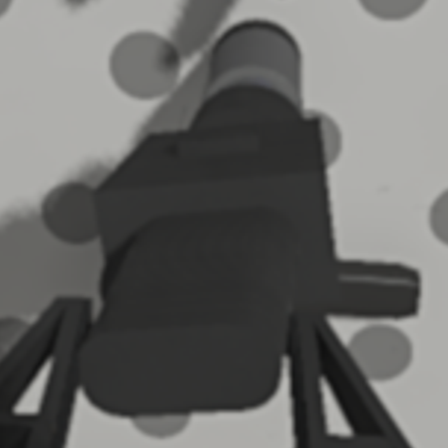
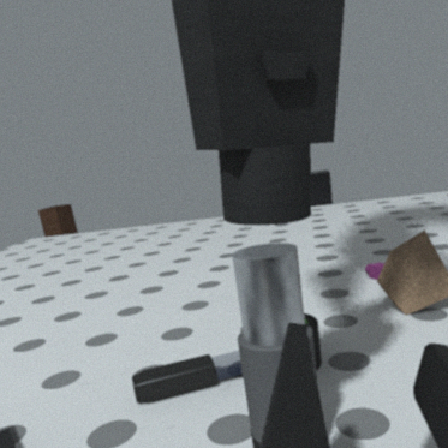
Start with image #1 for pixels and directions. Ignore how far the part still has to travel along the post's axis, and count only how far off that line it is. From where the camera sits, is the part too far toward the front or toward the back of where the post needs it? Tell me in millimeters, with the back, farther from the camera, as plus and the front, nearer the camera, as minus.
-8.3 mm
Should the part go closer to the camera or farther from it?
Farther
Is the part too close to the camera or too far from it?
Too close
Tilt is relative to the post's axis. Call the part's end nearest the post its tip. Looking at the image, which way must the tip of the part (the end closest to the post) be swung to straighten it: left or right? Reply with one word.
left
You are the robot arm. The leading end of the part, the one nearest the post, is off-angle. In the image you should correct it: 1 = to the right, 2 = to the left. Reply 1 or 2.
2
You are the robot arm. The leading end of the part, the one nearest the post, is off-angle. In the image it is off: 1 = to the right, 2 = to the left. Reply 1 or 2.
1
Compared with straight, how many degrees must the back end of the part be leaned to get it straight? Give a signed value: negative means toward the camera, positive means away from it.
+2.9°
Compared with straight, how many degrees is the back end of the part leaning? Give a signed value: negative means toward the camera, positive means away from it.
-2.9°
